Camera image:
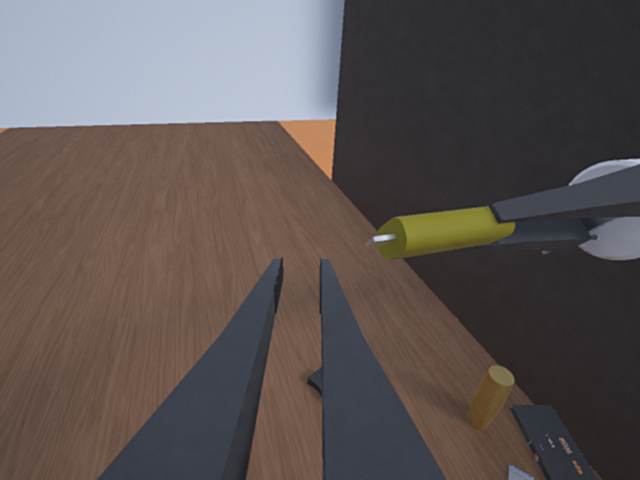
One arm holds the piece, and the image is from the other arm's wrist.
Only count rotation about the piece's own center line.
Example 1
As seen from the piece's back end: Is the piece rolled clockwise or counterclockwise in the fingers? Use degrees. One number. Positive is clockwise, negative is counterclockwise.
-8
